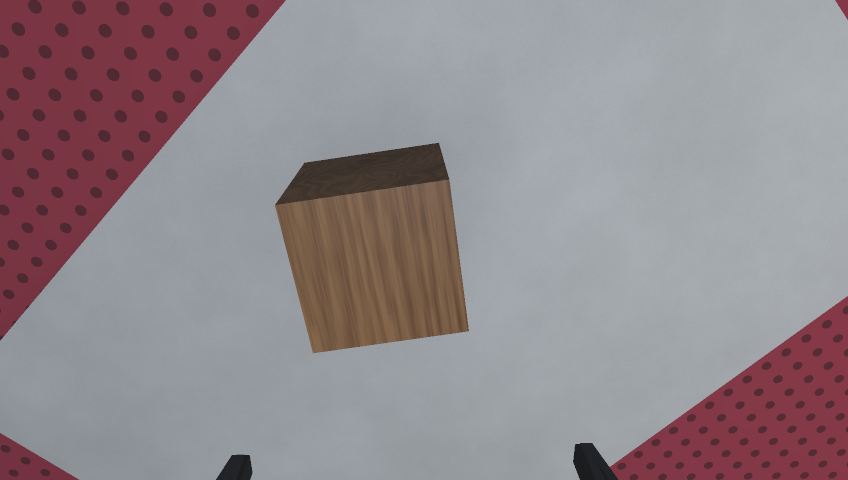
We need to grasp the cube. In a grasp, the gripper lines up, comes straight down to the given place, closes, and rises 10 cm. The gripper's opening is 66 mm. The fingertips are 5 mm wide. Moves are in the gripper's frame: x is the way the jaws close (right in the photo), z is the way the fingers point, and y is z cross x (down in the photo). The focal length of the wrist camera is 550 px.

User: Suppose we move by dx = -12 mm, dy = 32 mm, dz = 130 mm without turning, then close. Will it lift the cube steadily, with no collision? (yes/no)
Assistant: no
